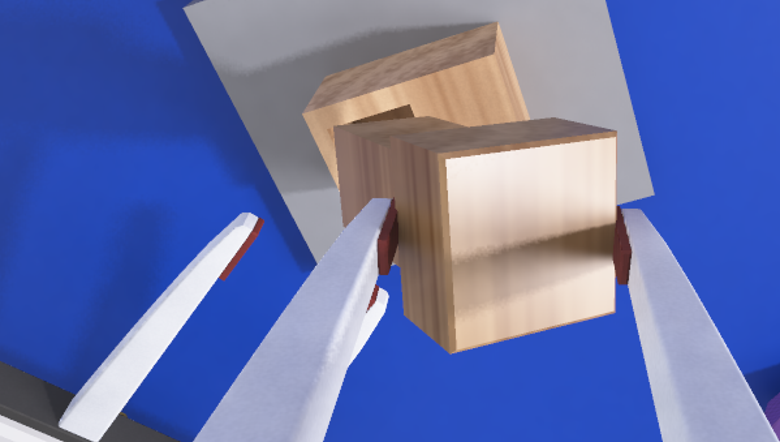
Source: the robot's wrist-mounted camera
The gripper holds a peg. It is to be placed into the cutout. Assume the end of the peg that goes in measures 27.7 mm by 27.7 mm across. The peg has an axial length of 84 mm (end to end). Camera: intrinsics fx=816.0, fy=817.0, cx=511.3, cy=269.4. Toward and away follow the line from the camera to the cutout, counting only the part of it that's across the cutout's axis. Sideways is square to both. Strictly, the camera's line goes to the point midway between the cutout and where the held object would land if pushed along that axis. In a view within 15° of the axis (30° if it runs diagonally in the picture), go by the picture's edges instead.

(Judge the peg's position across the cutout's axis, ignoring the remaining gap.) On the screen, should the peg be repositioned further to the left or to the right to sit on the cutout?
It should be repositioned further to the left.
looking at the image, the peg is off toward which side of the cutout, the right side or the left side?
the right side
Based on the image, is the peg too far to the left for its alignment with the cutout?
No
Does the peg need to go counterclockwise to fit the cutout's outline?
Yes
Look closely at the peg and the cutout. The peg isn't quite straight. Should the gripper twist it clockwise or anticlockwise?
anticlockwise
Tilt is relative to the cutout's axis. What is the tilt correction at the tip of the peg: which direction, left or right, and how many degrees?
Right, 22°
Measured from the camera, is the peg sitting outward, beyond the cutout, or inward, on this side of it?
Inward
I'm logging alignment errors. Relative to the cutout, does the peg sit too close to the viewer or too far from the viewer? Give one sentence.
It sits too close to the viewer.
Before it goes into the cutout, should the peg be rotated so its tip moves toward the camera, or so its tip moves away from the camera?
It should be rotated so its tip moves toward the camera.
